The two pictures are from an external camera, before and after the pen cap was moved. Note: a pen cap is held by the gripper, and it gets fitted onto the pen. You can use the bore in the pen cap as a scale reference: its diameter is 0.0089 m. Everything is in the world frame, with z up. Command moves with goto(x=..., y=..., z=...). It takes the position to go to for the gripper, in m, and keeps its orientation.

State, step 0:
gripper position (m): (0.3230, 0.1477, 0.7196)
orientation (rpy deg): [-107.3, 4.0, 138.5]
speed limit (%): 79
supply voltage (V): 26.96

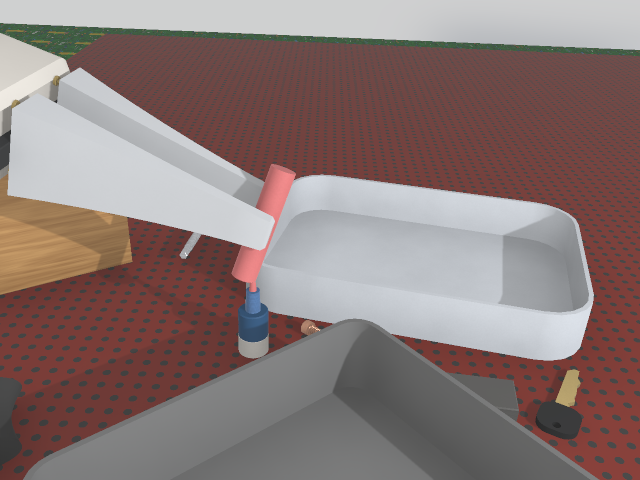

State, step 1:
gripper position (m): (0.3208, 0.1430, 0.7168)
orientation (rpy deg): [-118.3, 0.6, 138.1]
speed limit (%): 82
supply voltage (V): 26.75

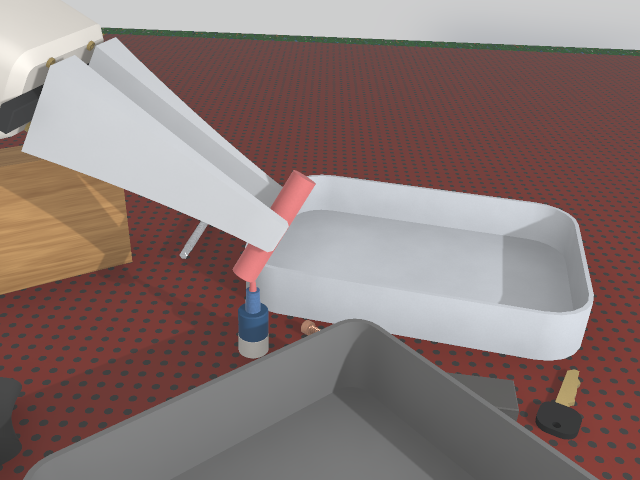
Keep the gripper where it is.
goto(x=0.3208, y=0.1430, z=0.7168)
